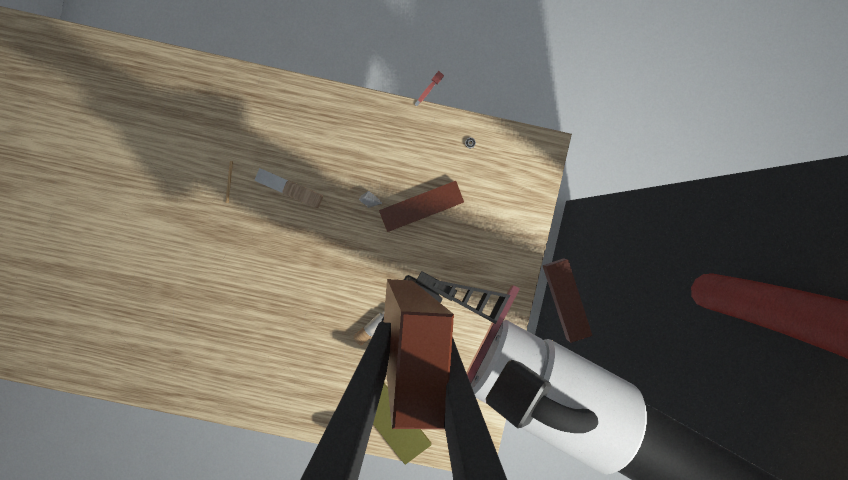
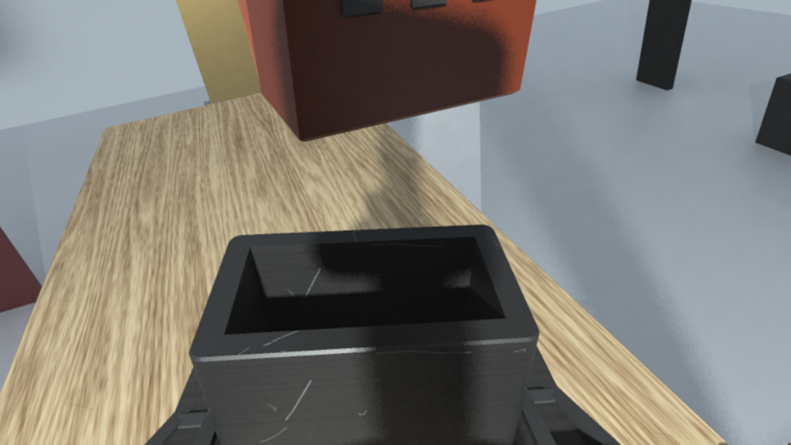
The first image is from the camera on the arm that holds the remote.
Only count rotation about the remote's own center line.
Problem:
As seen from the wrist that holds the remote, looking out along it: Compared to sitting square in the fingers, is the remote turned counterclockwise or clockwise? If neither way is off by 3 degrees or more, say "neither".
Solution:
neither
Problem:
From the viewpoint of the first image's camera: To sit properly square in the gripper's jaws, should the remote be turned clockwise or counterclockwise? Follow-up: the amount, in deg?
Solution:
2 degrees counterclockwise
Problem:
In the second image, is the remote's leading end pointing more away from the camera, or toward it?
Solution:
away
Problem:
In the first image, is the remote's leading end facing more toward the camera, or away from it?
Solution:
away
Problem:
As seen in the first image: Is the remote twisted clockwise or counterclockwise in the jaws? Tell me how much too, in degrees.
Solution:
2 degrees clockwise
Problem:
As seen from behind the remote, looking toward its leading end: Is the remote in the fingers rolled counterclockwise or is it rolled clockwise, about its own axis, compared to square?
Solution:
clockwise
